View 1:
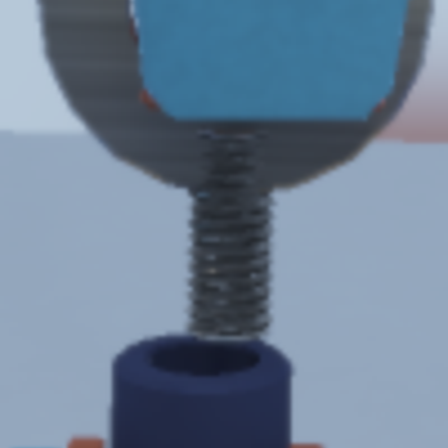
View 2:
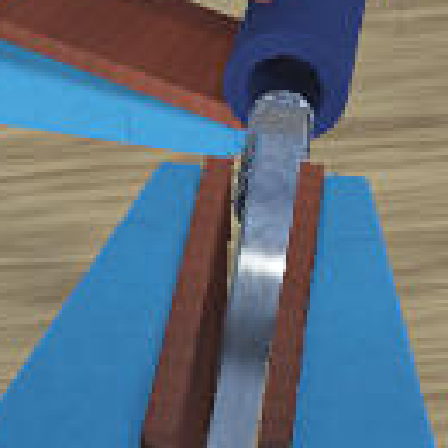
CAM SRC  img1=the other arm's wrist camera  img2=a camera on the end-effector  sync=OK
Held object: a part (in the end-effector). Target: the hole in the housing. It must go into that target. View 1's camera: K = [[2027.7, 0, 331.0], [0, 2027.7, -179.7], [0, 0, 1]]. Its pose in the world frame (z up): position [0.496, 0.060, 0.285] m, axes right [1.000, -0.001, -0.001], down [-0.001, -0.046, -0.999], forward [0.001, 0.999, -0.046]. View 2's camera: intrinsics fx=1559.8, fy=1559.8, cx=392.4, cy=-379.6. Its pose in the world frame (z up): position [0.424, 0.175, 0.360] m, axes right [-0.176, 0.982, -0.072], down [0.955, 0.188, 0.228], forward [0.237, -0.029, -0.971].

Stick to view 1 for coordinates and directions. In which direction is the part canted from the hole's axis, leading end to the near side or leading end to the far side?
Near side

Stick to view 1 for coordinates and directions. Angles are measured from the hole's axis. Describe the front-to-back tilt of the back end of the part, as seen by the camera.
Leaning away from the camera

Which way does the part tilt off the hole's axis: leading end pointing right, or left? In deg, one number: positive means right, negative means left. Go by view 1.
0
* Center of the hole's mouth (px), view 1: [202, 357]
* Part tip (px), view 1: [228, 332]
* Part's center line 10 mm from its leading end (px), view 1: [232, 150]
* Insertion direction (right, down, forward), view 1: [-0.03, 1.00, 0.04]
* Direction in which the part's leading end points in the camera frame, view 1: [-0.02, 1.00, -0.01]
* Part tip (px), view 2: [282, 116]
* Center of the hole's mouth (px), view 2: [285, 90]
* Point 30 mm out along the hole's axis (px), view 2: [213, 365]
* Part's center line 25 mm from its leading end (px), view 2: [244, 344]
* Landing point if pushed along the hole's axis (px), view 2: [284, 106]
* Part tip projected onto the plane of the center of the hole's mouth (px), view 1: [227, 357]
